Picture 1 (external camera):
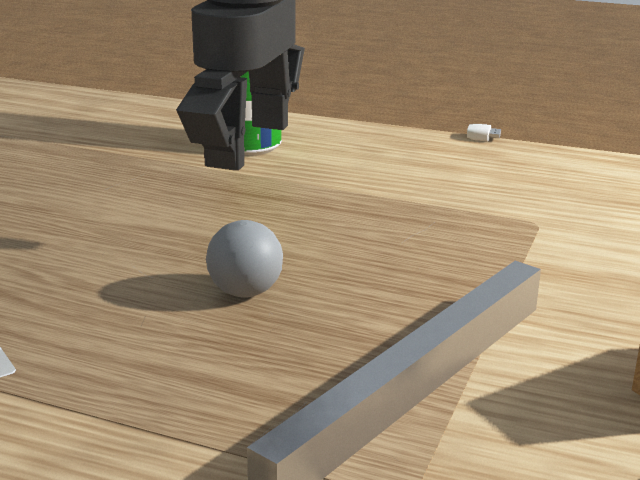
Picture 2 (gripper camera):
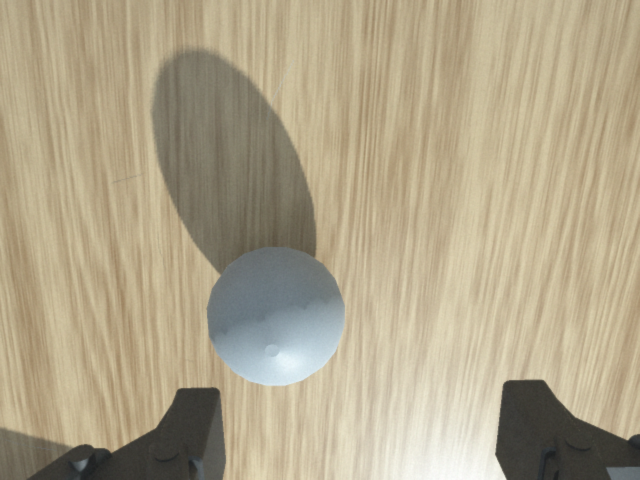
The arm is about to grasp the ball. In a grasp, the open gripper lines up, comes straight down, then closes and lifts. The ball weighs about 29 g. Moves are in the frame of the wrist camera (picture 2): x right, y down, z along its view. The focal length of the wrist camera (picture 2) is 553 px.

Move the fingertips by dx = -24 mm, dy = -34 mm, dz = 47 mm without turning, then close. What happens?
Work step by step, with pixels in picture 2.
Open fingertips: [173, 264] and [372, 260]
Their height above the table: 29 mm
Way in: clear.
The fingers overlap it by 12 mm from their tips.
They meet a corner or a slope.
That's too steep for friction to hold.
Answer: It slips out of the fingers as they lift.

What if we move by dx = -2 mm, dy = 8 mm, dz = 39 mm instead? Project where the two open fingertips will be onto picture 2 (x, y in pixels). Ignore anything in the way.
[241, 407] and [449, 402]

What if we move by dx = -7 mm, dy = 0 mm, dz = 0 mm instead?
[190, 426] and [465, 419]

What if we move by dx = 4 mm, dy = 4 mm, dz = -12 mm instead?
[234, 468] and [538, 460]

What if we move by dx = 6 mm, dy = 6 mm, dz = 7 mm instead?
[253, 440] and [512, 433]

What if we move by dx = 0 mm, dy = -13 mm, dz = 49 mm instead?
[251, 330] and [447, 325]
